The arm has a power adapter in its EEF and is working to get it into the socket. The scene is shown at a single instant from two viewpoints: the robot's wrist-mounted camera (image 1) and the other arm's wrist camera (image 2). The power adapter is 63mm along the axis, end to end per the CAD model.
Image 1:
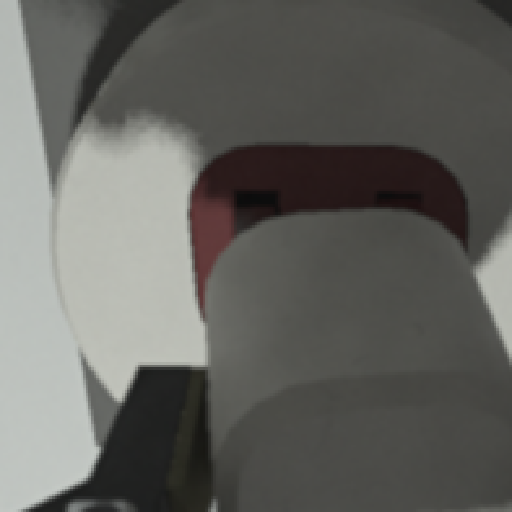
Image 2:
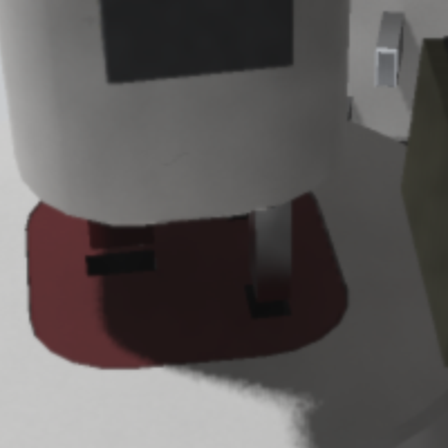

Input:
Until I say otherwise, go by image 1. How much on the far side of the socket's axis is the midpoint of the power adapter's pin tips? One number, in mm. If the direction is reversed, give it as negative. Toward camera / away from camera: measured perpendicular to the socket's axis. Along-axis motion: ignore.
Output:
0
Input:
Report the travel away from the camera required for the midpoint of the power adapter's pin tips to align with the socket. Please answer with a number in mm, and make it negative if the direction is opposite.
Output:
0
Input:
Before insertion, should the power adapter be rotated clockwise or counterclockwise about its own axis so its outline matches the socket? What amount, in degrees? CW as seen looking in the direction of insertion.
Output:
0.0°
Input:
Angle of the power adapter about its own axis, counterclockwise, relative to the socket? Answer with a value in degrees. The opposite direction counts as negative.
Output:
0.0
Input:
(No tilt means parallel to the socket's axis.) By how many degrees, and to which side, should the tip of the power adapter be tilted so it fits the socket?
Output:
9.3° to the right
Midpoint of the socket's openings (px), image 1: [328, 260]
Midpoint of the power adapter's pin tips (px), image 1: [327, 269]
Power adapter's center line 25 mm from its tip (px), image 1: [345, 353]
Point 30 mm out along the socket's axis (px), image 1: [316, 359]
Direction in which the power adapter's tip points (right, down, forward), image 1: [-0.13, -0.60, 0.79]
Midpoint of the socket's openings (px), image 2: [179, 257]
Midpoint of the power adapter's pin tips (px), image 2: [180, 232]
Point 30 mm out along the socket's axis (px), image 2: [167, 44]
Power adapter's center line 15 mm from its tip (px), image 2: [175, 139]
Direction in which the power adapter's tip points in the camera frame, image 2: [0.08, 0.76, 0.65]
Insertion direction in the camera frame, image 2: [0.08, 0.85, 0.51]
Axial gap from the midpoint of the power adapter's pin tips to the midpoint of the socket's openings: 4 mm
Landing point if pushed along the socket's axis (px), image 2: [182, 257]
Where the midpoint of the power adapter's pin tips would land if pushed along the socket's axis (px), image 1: [328, 258]
